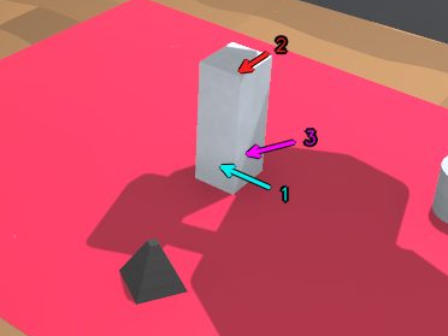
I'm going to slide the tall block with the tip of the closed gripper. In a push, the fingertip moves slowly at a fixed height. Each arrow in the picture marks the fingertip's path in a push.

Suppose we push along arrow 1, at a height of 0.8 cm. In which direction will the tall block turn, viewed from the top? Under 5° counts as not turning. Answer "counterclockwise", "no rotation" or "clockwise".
clockwise
